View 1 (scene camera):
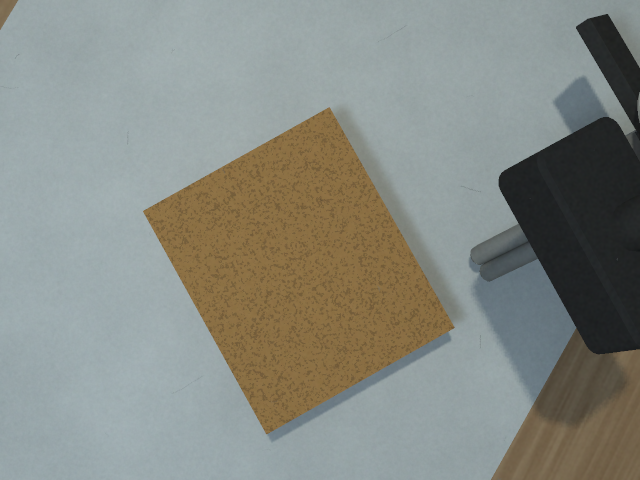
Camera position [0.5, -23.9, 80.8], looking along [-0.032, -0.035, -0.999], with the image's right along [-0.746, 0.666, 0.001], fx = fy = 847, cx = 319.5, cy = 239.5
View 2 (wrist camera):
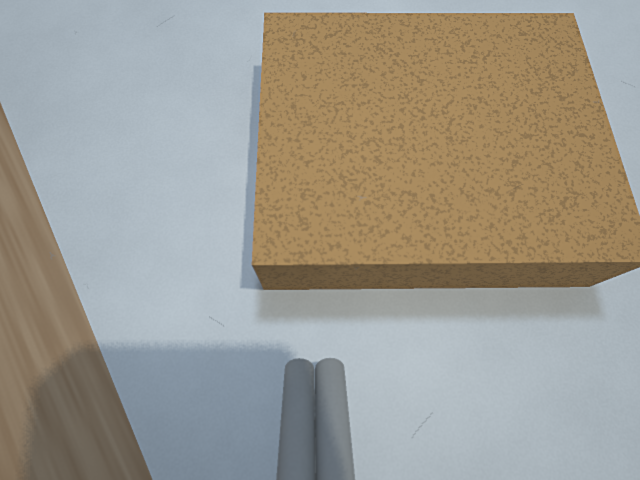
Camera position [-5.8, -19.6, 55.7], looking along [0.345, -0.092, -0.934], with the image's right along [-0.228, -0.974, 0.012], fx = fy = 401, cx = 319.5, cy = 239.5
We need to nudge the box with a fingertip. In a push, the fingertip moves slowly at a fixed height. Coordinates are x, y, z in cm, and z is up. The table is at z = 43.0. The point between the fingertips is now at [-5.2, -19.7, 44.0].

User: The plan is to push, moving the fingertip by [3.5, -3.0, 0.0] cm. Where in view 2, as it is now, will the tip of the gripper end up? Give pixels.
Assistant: [384, 236]

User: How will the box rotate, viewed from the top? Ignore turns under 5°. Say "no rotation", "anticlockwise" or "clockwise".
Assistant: no rotation
